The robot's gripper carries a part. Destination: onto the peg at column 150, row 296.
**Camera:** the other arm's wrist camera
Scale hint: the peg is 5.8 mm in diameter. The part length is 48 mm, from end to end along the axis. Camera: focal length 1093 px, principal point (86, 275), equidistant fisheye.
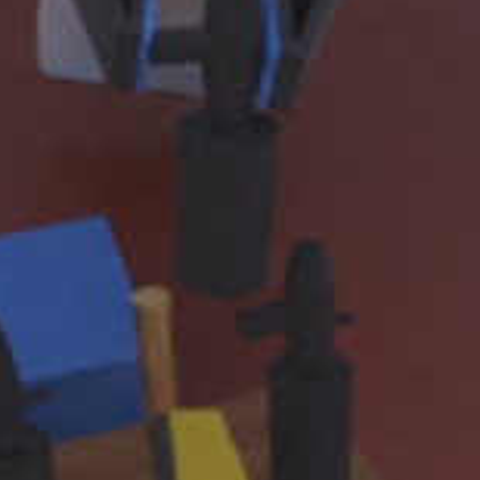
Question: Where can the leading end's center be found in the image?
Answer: (221, 276)
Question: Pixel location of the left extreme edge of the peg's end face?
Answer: (131, 298)
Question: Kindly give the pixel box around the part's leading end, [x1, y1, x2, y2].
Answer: [173, 255, 268, 300]
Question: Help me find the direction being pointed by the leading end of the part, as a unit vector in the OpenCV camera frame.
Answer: [0.01, 0.88, 0.48]
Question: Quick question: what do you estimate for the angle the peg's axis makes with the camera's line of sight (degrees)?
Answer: 60°
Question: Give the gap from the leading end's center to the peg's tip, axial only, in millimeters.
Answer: 1.6 mm
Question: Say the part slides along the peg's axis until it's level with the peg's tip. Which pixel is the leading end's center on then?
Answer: (221, 286)
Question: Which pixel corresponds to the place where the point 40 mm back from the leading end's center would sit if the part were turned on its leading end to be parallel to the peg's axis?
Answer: (201, 19)
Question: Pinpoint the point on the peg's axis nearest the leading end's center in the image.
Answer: (149, 287)
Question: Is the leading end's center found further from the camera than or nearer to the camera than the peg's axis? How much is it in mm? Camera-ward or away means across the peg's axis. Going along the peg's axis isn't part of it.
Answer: further, 1.4 mm
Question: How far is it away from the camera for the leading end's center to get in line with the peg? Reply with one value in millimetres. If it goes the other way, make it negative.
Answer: -1.4
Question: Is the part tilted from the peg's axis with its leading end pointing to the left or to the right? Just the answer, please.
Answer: left
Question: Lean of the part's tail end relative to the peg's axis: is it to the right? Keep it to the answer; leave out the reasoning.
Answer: yes
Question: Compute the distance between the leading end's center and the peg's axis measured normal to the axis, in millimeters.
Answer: 10.9 mm
